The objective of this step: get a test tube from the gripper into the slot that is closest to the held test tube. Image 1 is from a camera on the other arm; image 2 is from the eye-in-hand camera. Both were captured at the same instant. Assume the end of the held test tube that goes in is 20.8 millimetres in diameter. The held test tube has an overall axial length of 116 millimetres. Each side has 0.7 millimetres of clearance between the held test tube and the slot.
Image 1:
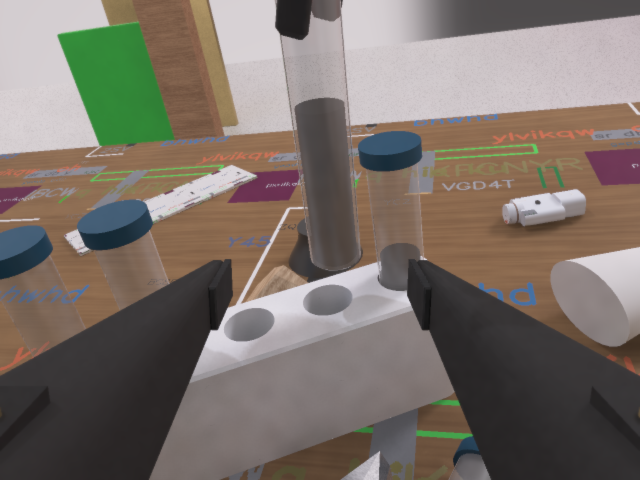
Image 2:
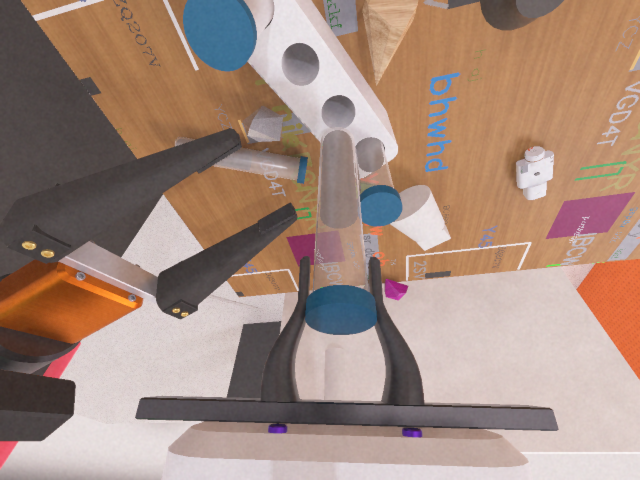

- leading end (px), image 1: [336, 257]
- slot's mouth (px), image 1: [327, 299]
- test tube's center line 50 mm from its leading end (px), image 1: [323, 143]
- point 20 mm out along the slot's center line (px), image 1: [320, 262]
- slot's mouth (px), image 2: [338, 113]
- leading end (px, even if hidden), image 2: [337, 142]
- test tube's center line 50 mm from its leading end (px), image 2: [338, 195]
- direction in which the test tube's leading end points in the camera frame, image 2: [0.03, -0.76, 0.65]
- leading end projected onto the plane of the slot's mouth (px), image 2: [337, 125]
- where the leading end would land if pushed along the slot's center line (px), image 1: [343, 302]
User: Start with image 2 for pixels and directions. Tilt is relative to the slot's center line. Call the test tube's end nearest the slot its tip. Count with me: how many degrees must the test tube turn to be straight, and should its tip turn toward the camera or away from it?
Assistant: 3 degrees, away from the camera.
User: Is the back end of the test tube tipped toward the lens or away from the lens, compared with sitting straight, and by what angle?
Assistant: Away from the lens, 3°
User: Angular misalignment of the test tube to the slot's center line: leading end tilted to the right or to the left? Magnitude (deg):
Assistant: 0°
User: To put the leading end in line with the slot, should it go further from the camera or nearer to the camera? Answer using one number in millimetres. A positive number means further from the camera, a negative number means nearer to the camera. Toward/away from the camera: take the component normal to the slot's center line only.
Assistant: -8
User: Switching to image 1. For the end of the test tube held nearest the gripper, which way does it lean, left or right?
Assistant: right
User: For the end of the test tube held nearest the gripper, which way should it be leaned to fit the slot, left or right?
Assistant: left
